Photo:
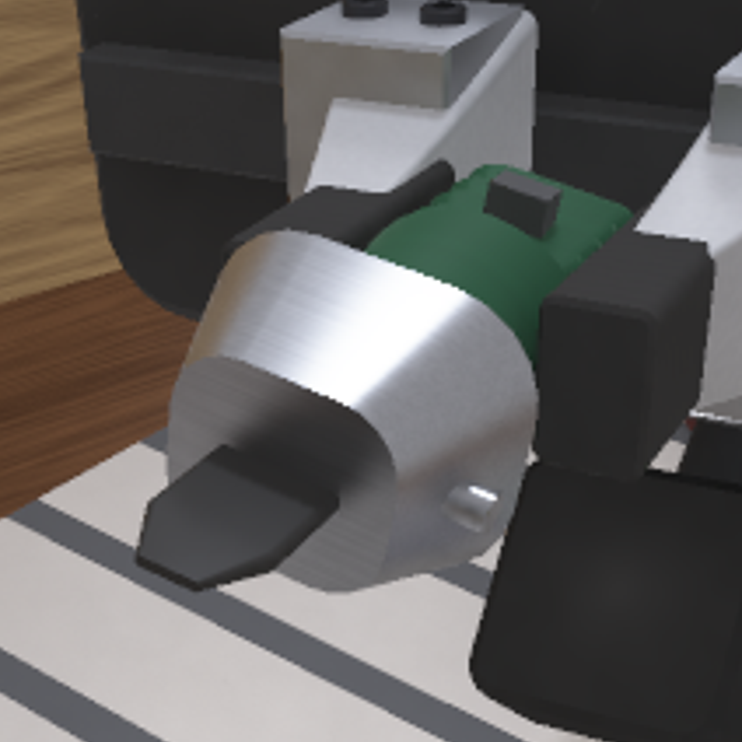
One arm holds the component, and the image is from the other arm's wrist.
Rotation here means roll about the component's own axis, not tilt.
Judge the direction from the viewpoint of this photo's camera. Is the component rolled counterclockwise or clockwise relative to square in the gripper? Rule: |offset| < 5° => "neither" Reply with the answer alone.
Clockwise

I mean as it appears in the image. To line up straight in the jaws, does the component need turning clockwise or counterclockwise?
Counterclockwise

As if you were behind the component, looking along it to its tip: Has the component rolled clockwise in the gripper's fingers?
No
